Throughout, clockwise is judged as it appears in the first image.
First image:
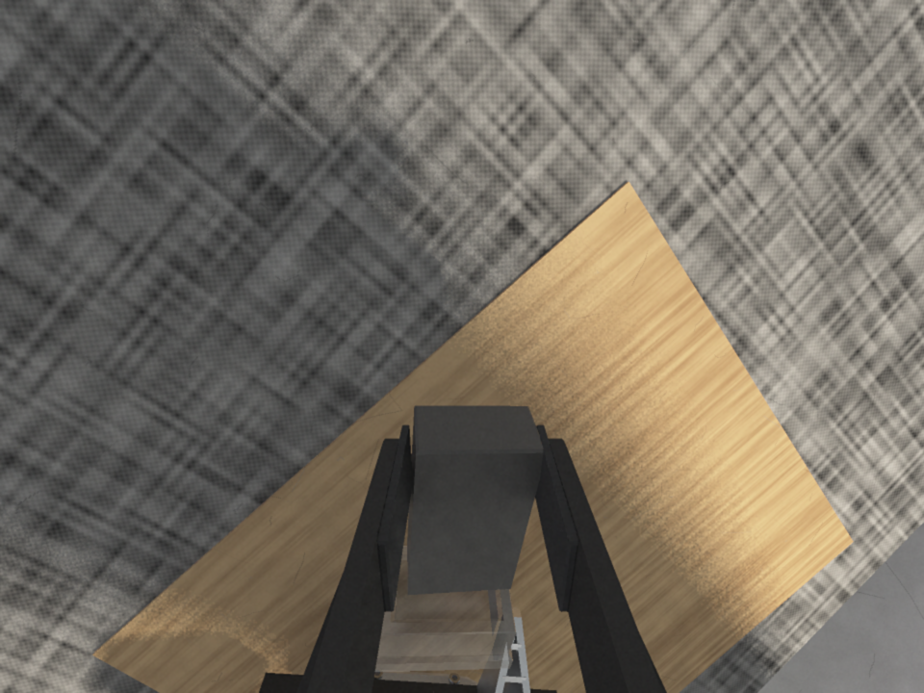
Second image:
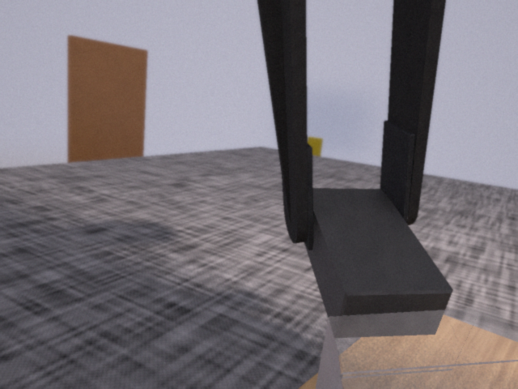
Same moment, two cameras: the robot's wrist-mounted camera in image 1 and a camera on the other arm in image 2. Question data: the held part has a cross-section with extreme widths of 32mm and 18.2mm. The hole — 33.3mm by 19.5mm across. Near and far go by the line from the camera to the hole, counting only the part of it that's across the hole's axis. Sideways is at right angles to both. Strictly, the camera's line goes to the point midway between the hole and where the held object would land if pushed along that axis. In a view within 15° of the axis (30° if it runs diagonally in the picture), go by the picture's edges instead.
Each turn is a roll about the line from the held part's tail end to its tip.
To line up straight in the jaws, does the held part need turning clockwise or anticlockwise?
Clockwise
